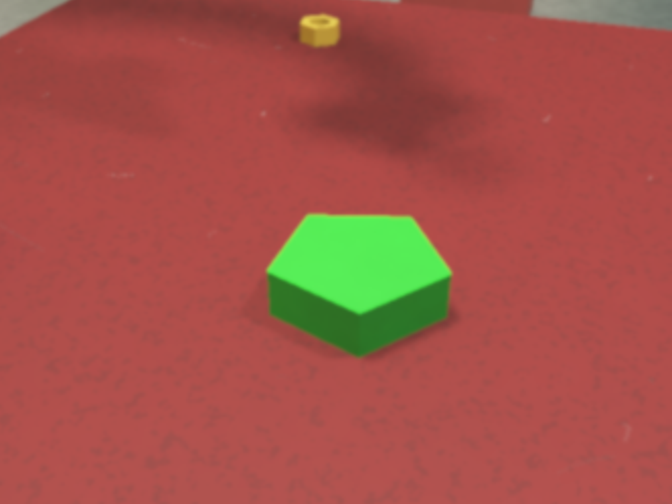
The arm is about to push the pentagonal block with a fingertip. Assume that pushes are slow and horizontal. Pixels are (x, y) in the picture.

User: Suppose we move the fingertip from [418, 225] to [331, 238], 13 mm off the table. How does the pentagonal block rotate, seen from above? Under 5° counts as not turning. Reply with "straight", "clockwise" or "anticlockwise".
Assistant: anticlockwise
